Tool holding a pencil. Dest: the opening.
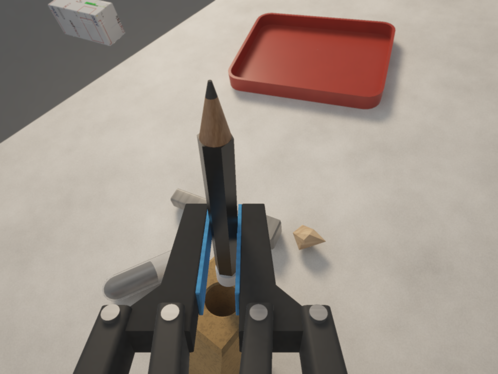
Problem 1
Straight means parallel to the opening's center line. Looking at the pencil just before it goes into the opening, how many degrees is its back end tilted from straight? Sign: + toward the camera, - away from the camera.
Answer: +5°
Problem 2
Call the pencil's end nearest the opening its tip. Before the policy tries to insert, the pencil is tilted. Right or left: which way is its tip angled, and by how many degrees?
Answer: Right, 5 degrees
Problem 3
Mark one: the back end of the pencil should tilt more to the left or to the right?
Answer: right
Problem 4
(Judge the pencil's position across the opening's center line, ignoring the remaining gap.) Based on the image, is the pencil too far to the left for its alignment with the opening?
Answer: No
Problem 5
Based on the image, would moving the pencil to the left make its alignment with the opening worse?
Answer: No
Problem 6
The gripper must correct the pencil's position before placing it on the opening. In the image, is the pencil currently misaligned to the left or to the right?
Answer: To the right
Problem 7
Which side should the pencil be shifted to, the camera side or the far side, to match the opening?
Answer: The camera side, 6 mm.
